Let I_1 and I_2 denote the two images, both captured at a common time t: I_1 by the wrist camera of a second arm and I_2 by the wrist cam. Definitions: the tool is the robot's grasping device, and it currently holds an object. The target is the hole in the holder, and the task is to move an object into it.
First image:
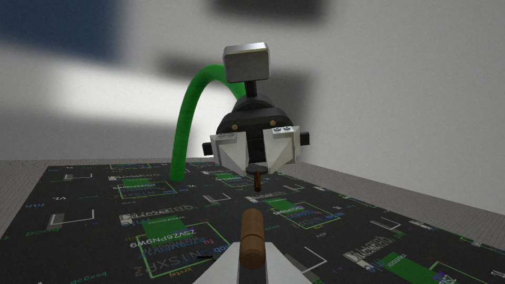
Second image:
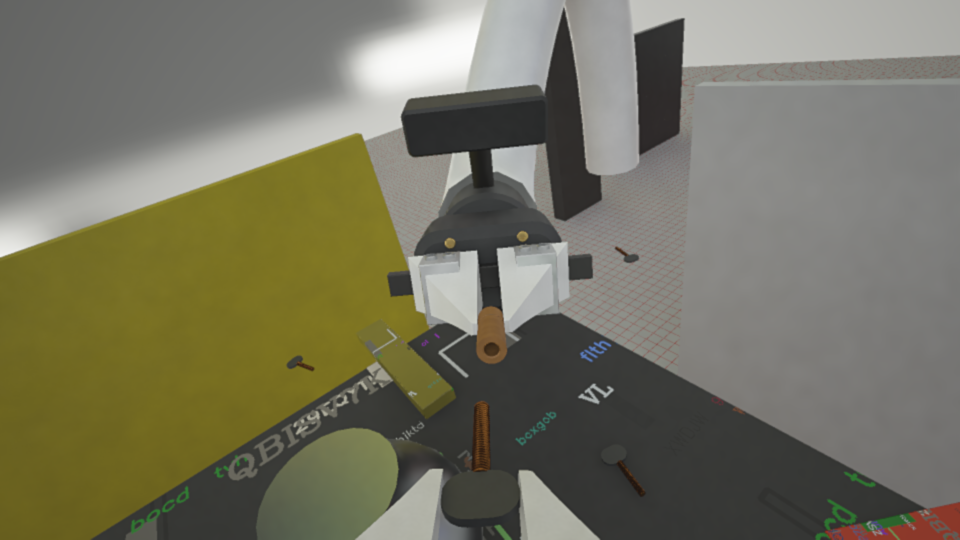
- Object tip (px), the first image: (257, 189)
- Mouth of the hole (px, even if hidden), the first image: (252, 217)
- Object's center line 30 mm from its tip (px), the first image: (256, 168)
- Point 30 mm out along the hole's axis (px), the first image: (252, 183)
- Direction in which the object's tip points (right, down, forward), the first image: [0.00, 0.29, -0.96]
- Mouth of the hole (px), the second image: (491, 350)
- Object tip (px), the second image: (481, 407)
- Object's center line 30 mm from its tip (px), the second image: (480, 514)
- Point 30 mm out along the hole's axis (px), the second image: (493, 411)
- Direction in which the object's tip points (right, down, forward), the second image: [0.01, -0.34, 0.94]
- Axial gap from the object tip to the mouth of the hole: 26.1 mm
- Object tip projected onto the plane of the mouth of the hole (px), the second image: (482, 355)
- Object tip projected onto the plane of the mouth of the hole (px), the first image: (258, 219)
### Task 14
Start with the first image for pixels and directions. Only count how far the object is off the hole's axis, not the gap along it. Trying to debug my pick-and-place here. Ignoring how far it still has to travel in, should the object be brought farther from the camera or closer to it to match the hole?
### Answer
Closer
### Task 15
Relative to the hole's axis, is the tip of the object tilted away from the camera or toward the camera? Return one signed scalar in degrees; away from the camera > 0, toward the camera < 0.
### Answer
-2
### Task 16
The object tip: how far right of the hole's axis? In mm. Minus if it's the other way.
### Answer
2.9
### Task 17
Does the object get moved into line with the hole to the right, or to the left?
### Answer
left
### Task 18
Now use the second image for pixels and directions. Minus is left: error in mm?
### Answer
-2.8 mm
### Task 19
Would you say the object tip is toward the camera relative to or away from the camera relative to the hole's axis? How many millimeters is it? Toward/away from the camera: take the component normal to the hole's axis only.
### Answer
Away, 1.7 mm
